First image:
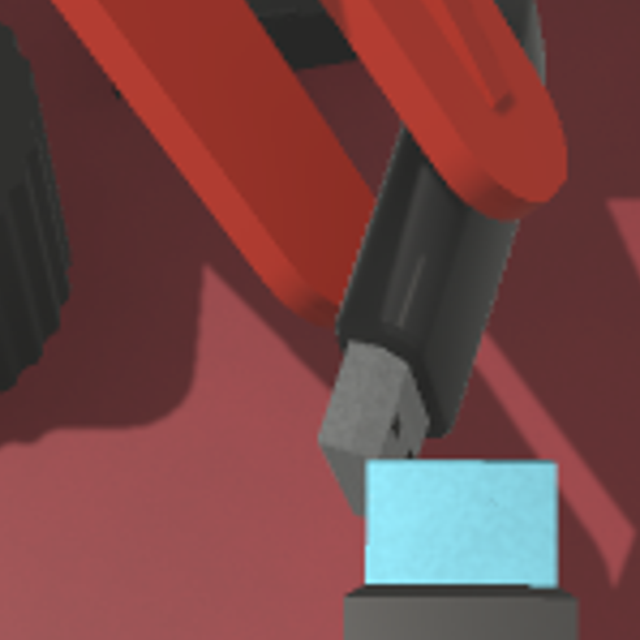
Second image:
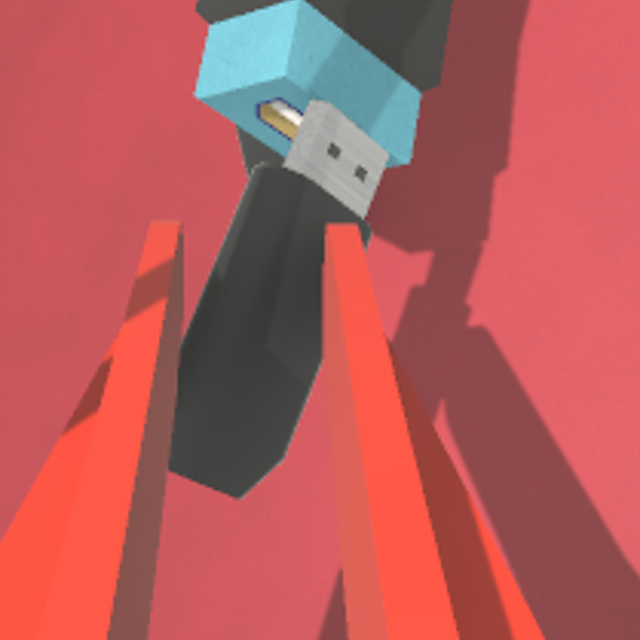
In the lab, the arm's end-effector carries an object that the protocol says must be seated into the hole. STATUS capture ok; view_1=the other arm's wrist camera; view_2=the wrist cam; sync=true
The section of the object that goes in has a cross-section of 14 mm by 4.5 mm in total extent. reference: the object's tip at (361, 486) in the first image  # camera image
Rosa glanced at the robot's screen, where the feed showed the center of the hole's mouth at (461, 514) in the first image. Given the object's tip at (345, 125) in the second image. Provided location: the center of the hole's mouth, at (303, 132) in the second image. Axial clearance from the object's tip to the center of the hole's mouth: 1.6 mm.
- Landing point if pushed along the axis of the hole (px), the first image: (360, 505)
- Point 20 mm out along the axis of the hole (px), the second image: (274, 286)

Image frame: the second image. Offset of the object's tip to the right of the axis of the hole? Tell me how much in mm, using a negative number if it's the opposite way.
5

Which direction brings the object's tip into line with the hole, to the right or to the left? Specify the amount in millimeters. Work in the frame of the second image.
Left, 5 mm

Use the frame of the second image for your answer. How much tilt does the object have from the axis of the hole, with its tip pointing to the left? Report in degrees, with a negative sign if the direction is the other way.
-11
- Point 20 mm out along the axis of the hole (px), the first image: (464, 285)

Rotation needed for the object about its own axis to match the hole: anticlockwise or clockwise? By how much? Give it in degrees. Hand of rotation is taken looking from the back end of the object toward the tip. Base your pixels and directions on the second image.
Anticlockwise, 9°

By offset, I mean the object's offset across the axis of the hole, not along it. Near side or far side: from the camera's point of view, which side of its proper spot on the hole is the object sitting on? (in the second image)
Near side

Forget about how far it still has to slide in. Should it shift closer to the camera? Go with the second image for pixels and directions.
No
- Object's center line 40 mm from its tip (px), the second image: (213, 453)
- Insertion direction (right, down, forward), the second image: [0.18, -0.91, 0.37]

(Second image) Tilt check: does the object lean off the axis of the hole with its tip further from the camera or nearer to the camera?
Nearer
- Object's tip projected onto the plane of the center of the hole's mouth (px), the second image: (347, 113)
